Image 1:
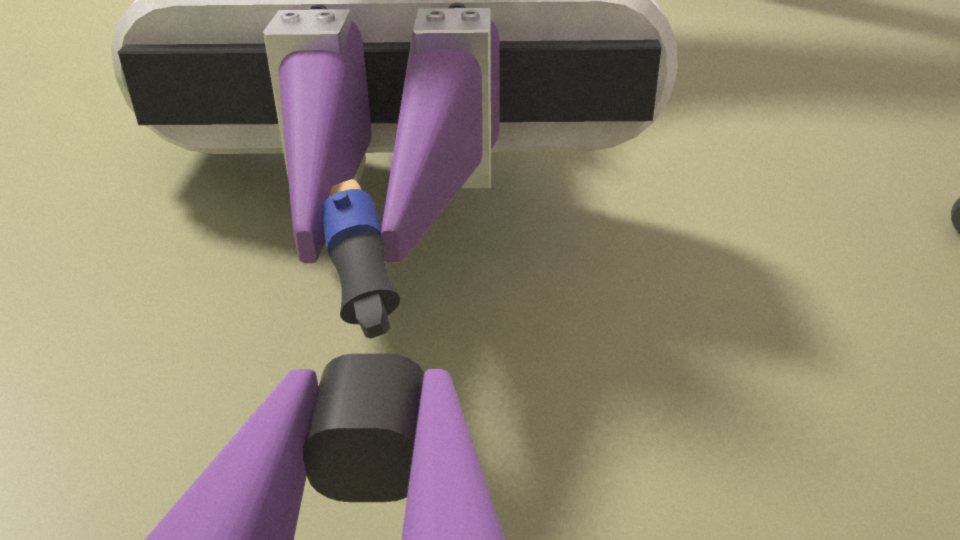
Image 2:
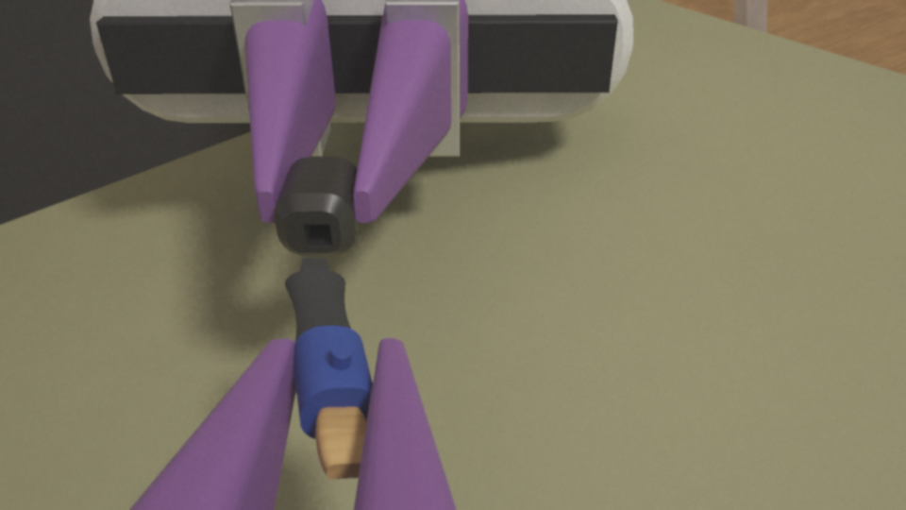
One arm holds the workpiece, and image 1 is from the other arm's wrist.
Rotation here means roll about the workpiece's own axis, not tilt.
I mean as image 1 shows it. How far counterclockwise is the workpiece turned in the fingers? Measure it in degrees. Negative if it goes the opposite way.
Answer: 13
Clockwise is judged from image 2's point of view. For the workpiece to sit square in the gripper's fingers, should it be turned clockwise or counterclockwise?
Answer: Counterclockwise
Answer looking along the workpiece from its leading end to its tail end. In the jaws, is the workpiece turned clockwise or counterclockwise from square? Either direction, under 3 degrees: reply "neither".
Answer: Counterclockwise
